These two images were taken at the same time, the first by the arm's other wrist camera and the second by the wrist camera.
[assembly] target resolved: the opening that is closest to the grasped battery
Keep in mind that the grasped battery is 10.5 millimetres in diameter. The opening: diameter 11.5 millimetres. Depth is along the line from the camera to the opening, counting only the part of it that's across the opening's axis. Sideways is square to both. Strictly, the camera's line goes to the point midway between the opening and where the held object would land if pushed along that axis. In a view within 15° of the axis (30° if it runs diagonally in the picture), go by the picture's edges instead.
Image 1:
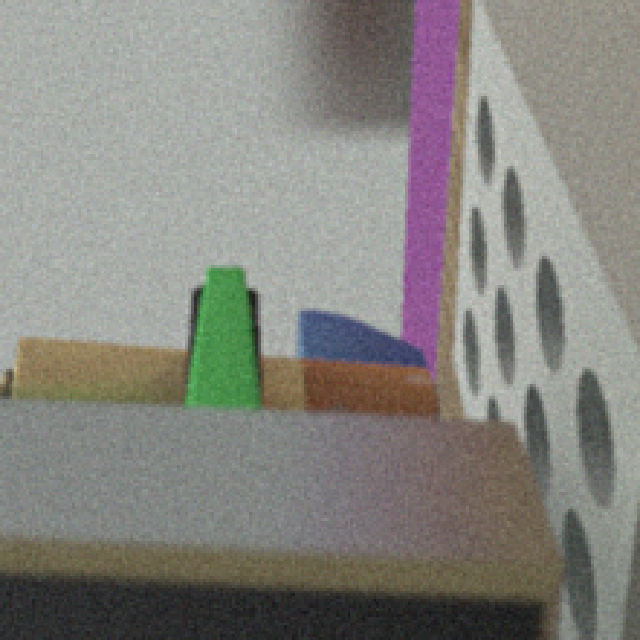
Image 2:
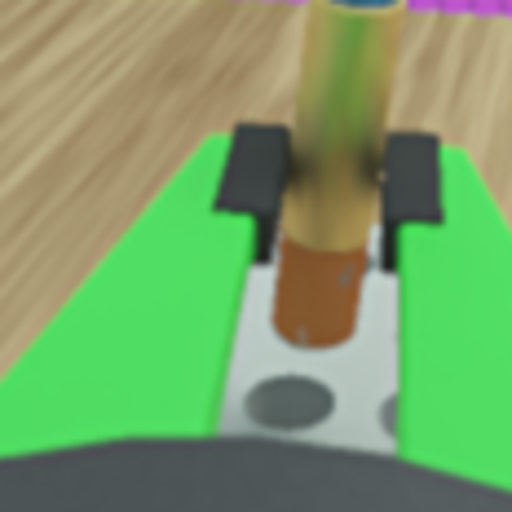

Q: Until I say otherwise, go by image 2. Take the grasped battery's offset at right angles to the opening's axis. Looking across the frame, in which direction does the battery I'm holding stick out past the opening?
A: To the right.

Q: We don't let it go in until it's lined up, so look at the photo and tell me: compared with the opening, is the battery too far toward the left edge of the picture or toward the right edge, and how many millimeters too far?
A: Toward the right edge, 3 mm

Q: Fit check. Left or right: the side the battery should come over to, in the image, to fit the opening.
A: Left

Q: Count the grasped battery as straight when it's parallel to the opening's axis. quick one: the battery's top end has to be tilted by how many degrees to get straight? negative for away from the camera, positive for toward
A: -4.5°

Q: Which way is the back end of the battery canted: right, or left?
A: It's canted right.

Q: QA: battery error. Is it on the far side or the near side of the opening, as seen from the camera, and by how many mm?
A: Near side, 1 mm

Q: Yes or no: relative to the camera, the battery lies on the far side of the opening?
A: No
